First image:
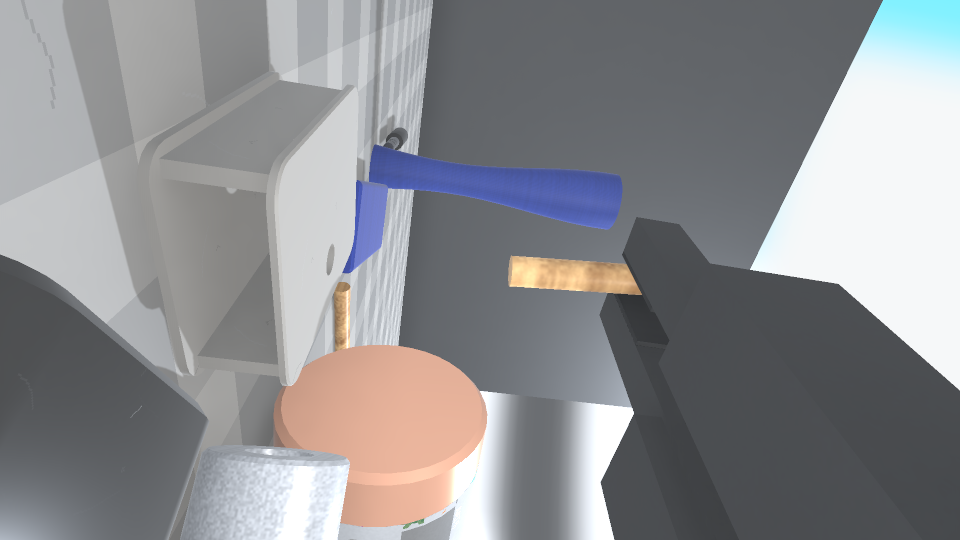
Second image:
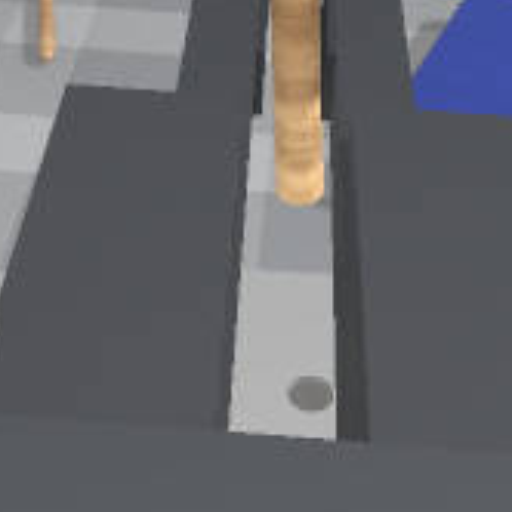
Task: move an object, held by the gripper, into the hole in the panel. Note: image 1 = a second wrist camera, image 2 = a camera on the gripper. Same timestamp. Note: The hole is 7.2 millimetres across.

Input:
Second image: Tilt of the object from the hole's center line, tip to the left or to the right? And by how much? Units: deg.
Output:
4 degrees right
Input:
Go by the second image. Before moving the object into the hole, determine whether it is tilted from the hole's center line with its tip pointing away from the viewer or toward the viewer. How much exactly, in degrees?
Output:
0 degrees
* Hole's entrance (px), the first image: [330, 259]
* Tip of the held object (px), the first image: [510, 270]
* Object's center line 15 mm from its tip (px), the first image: [576, 275]
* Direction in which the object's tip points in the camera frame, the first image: [-1.00, -0.07, -0.06]
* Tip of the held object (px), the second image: [299, 189]
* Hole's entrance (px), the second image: [310, 393]
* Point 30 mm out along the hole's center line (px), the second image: [321, 241]
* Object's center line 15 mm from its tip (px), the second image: [297, 101]
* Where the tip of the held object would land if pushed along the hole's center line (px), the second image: [286, 396]
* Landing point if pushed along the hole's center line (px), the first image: [329, 246]
